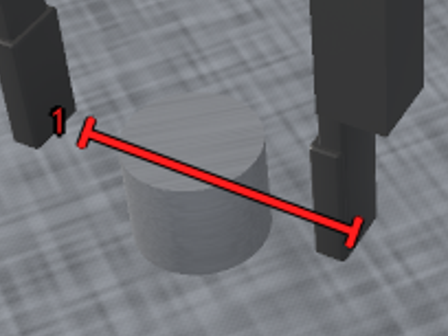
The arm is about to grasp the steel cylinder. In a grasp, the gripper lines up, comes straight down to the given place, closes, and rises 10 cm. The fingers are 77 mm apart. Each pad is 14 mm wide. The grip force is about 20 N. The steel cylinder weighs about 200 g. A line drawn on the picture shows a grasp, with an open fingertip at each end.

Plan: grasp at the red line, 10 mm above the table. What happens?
It's held firmly, and lifts cleanly.
